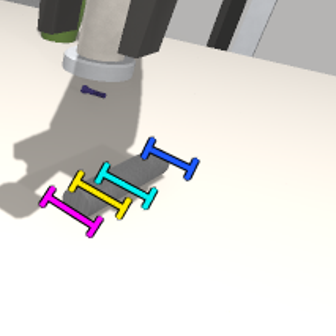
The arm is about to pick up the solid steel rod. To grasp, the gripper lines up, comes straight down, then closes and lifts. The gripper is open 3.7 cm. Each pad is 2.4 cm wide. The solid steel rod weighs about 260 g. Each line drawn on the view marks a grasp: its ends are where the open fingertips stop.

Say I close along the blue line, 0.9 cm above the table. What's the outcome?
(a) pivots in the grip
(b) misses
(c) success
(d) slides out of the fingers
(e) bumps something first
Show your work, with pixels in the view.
Open fingertips: (148, 148) and (191, 169)
Way in: clear.
Between the pads: nothing. They close 0.5 cm to the side of it.
Answer: b
